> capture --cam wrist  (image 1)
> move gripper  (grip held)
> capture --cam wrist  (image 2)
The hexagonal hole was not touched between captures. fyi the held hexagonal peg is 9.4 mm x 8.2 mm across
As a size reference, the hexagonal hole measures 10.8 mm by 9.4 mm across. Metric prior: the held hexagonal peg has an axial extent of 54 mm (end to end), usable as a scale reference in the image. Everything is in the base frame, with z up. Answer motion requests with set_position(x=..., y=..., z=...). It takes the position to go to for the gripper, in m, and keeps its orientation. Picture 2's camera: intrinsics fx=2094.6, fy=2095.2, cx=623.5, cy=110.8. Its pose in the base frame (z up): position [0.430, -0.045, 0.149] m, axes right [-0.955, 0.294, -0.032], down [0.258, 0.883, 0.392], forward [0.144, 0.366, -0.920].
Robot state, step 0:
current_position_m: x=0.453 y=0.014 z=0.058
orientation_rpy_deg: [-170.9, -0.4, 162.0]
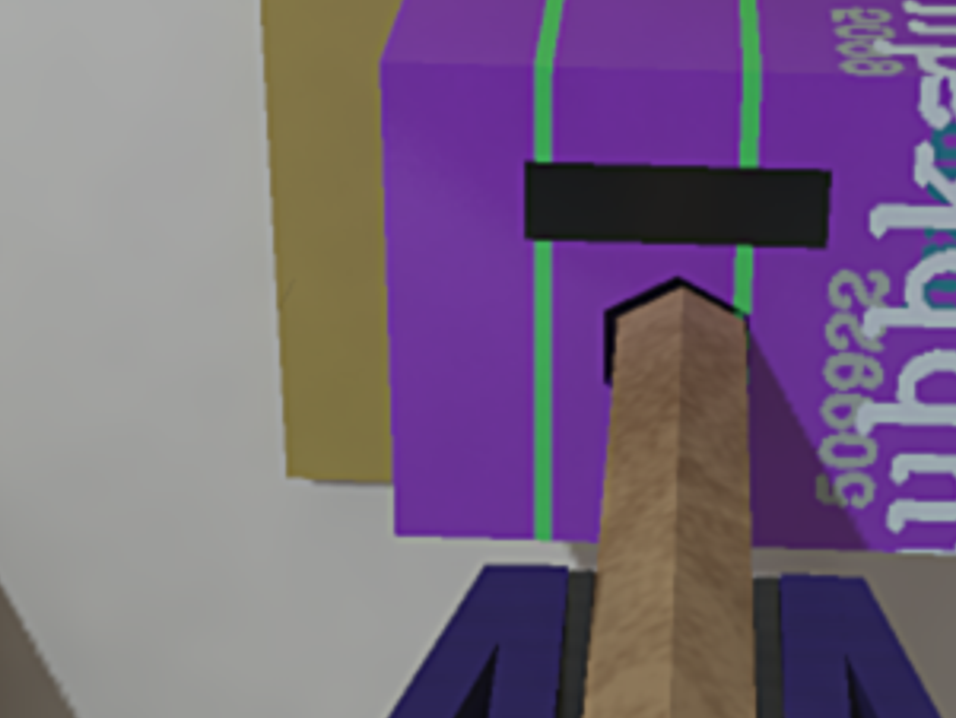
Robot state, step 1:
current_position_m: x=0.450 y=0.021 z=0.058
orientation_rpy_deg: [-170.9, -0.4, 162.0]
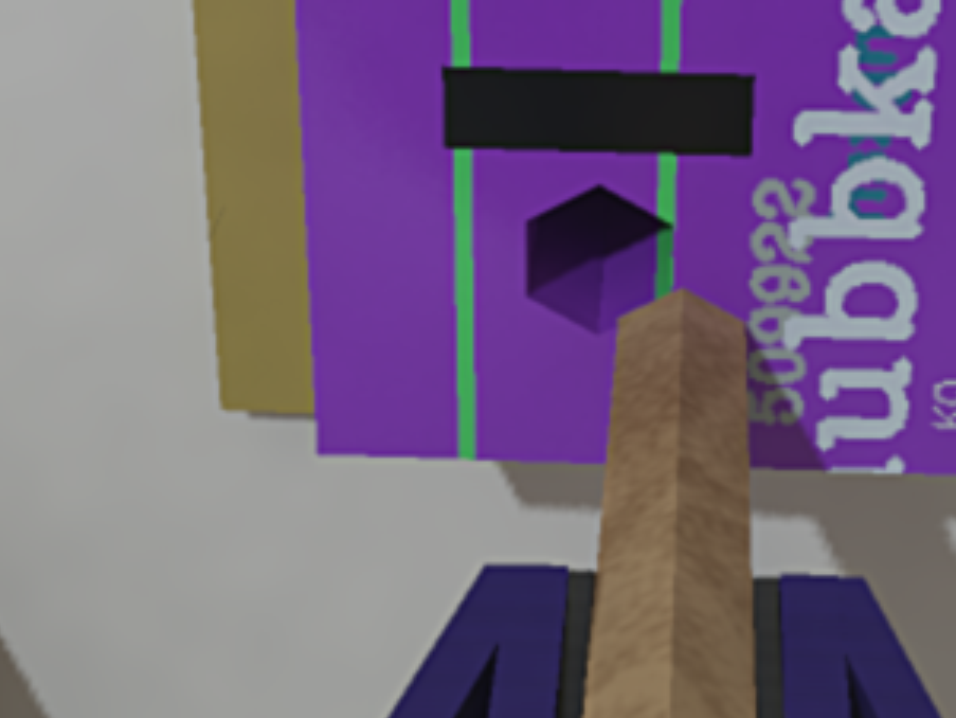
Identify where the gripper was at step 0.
x=0.453 y=0.014 z=0.058
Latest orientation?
[-170.9, -0.4, 162.0]
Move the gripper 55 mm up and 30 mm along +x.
set_position(x=0.480, y=0.021, z=0.113)
